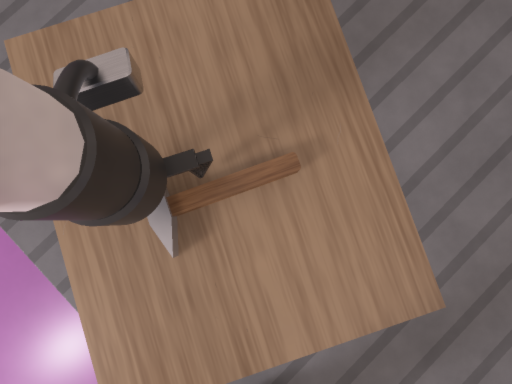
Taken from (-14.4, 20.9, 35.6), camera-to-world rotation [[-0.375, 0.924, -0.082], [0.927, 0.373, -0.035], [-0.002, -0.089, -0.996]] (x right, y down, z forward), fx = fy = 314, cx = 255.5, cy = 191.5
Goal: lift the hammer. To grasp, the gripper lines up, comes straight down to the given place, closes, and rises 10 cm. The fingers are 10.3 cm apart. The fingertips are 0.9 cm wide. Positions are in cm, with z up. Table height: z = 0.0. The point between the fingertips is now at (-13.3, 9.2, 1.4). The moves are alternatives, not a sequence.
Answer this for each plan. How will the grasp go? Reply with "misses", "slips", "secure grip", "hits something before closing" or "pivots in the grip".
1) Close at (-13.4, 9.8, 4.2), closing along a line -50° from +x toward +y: misses
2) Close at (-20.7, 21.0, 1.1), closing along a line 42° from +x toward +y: pivots in the grip
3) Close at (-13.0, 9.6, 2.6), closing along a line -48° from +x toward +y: misses
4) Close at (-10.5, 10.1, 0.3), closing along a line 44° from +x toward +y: slips
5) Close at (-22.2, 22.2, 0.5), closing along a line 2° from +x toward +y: slips
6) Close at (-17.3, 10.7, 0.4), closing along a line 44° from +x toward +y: hits something before closing
